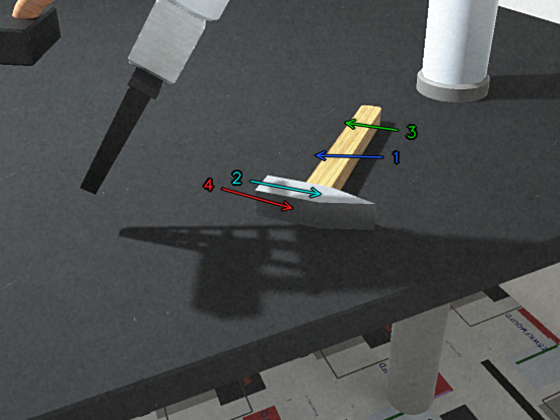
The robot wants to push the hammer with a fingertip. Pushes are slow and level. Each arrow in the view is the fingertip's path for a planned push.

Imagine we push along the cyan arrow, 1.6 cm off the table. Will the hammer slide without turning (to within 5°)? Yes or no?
Yes

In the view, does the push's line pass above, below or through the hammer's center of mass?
Through it

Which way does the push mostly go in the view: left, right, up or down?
right

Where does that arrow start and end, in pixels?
From (250, 181) to (319, 194)
